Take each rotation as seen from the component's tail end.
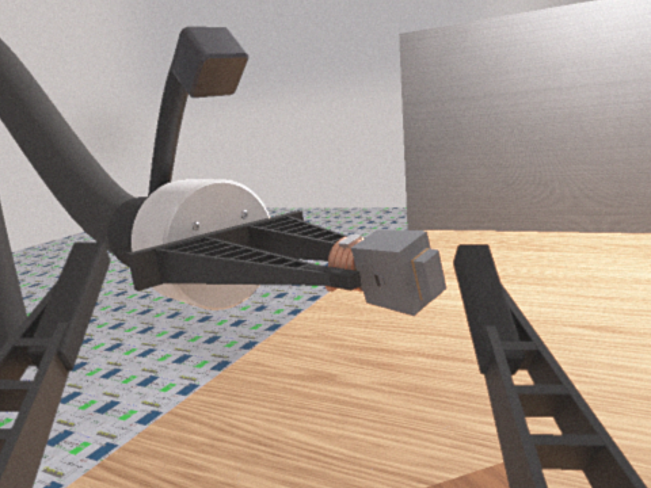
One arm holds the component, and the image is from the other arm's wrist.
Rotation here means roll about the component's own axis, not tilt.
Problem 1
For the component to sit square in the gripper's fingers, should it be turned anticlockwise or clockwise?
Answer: anticlockwise
